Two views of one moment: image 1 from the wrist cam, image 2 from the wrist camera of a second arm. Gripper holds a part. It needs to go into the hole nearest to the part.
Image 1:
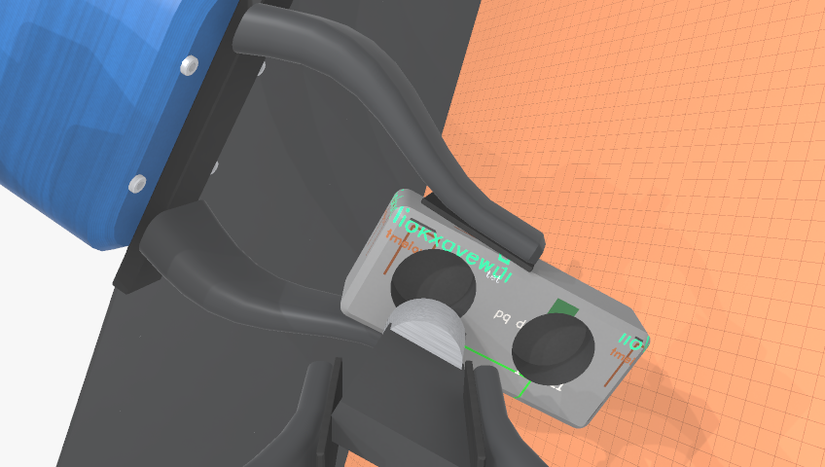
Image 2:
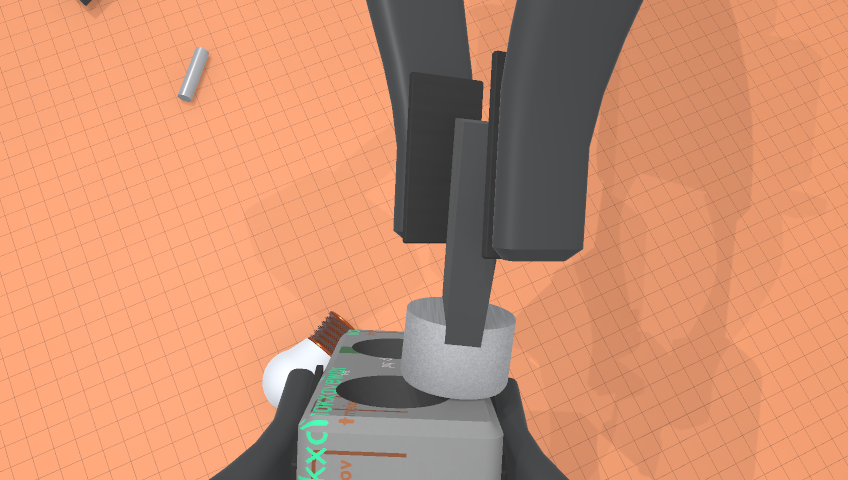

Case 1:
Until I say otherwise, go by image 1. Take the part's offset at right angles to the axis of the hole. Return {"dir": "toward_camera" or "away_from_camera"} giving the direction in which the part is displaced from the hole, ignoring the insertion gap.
{"dir": "away_from_camera"}

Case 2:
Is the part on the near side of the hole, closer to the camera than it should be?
No

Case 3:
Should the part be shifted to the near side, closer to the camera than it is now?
Yes

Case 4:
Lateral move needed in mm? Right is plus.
2.4 mm

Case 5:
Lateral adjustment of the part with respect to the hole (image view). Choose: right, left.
Right

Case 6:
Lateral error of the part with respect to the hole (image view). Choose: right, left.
Left

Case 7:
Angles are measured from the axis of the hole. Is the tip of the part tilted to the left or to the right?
The tip is tilted to the right.

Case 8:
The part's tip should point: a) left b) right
a
